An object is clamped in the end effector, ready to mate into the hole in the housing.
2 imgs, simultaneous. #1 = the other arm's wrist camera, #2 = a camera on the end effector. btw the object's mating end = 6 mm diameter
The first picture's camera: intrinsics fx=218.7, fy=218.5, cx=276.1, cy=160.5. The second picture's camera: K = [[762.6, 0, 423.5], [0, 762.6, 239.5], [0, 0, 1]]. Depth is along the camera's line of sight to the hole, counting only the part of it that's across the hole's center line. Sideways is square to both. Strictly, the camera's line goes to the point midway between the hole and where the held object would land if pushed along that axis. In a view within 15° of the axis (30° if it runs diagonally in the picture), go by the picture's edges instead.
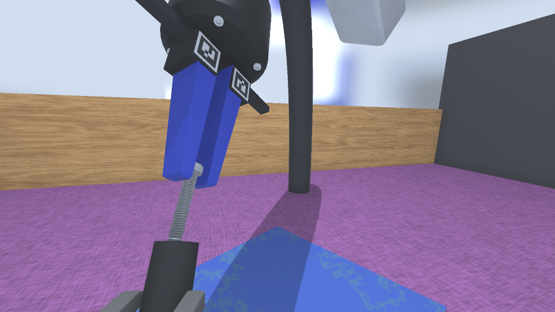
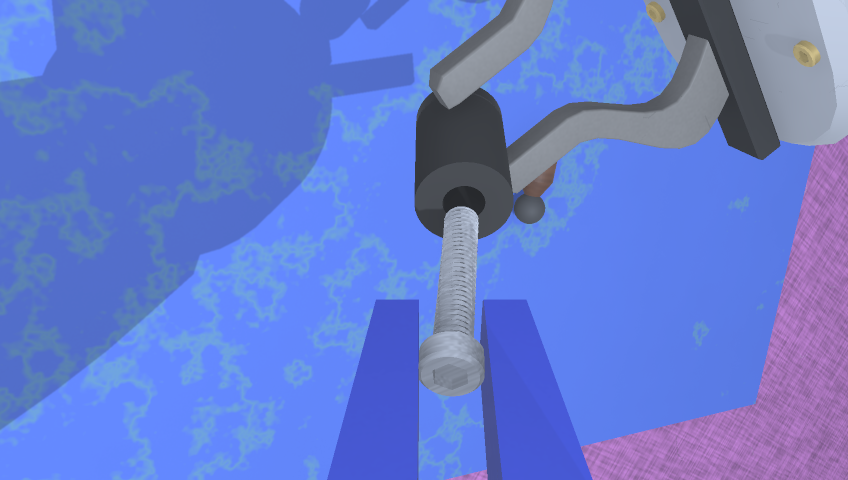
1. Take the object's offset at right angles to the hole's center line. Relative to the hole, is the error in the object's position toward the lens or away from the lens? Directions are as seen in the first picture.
Away from the lens
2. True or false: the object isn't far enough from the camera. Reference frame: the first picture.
False
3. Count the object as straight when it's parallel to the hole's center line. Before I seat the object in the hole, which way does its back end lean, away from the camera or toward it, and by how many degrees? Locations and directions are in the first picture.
Away from the camera, by 2 degrees.
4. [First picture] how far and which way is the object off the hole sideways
1.3 mm left
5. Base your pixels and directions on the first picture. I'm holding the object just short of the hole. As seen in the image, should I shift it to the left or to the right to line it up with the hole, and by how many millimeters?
To the right, 1.3 mm
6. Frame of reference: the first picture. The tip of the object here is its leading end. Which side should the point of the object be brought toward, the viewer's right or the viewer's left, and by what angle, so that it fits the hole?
The viewer's right, 4°
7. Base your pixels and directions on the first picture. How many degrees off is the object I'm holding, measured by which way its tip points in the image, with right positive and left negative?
-4°
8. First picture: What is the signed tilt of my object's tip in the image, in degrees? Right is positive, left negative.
-4°
